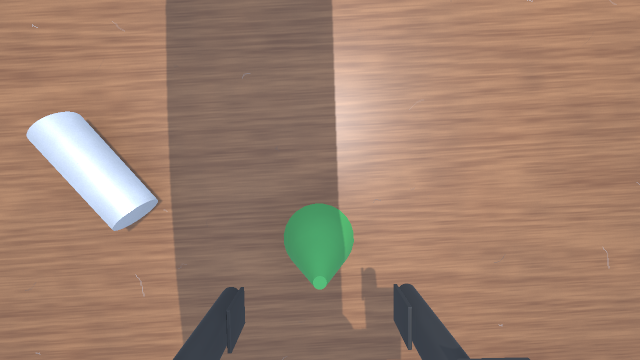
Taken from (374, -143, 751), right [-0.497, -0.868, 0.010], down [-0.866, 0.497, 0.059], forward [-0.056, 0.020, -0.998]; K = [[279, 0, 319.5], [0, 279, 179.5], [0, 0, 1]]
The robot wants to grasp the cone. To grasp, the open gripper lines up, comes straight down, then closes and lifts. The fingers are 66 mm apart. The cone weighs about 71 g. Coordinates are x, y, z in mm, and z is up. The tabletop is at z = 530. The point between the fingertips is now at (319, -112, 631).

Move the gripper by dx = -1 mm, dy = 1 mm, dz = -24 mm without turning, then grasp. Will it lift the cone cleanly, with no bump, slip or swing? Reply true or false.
true

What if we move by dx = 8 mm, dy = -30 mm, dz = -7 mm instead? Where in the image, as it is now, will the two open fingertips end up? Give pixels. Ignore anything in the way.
(296, 250) and (437, 247)

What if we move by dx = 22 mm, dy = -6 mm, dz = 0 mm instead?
(231, 254) and (381, 252)

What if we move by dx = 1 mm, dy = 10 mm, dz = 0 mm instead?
(225, 314) and (373, 311)

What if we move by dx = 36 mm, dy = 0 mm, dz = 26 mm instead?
(172, 255) and (363, 251)
